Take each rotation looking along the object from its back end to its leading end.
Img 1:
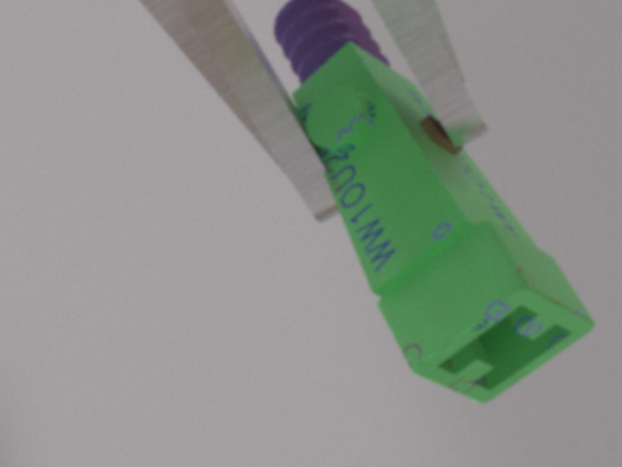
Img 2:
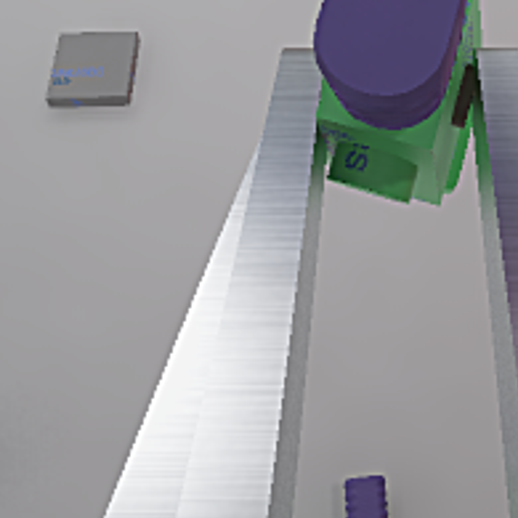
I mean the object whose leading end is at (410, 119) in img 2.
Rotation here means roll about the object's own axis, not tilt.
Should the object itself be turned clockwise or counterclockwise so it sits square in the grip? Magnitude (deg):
16° counterclockwise
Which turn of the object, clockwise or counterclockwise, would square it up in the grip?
Counterclockwise
